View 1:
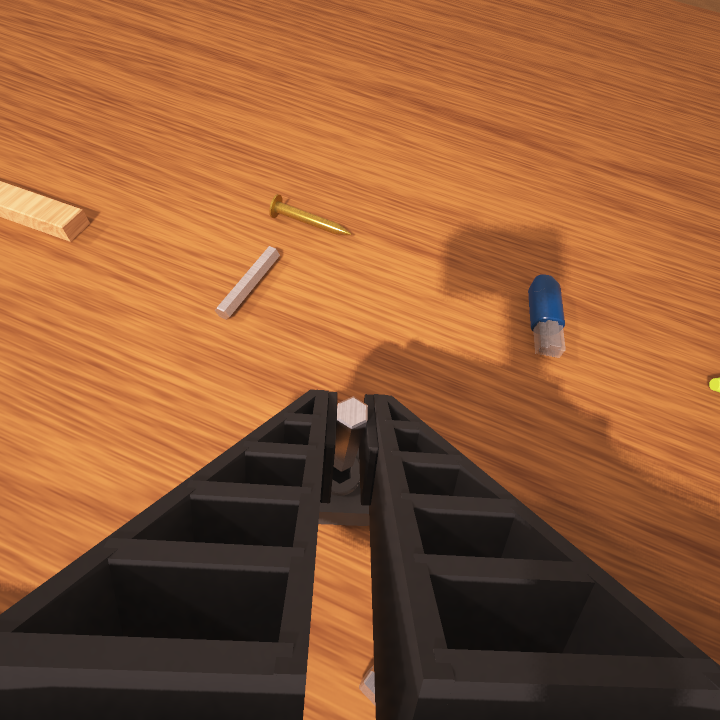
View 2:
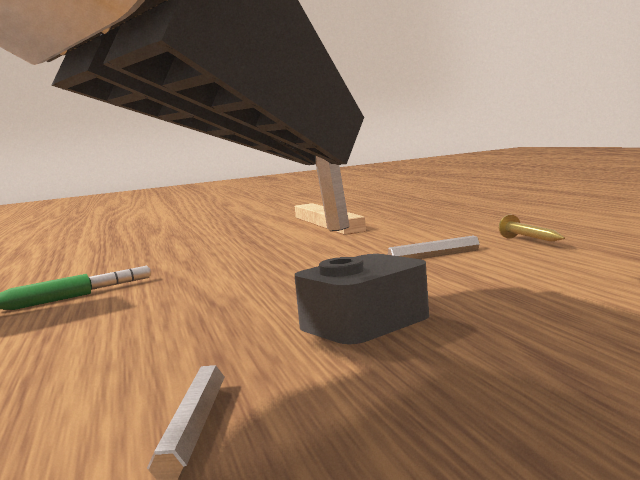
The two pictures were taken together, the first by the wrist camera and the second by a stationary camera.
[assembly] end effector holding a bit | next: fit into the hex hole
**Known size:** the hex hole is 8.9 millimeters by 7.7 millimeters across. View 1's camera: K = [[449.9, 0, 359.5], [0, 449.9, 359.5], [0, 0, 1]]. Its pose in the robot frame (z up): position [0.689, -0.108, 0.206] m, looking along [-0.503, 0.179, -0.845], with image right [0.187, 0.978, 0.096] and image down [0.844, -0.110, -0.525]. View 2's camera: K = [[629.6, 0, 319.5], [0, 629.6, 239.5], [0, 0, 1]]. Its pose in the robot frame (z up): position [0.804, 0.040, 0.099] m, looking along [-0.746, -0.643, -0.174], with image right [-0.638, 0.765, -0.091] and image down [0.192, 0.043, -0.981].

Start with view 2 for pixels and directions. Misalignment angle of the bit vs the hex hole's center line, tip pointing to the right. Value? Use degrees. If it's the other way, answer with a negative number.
5
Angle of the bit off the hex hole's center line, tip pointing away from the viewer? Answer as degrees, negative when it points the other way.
3
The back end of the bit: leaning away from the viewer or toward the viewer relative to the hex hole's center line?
Toward
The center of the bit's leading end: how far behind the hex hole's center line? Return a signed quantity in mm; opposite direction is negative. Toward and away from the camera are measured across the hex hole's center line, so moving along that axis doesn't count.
0.1
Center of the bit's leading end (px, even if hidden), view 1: (342, 459)
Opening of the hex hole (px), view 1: (340, 471)
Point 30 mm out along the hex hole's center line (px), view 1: (346, 438)
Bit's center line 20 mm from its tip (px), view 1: (345, 442)
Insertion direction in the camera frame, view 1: [-0.10, 0.53, 0.85]
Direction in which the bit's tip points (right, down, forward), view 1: [-0.09, 0.44, 0.89]
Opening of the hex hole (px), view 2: (340, 261)
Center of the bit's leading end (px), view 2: (338, 228)
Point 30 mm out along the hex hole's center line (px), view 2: (333, 172)
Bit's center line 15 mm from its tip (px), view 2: (331, 184)
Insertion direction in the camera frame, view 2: [0.09, 0.98, 0.17]
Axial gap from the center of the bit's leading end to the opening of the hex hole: 11.3 mm
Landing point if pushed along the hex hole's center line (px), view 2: (341, 261)
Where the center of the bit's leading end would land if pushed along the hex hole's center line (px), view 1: (340, 470)
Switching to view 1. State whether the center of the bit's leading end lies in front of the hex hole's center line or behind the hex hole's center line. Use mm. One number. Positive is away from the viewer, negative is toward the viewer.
0.2
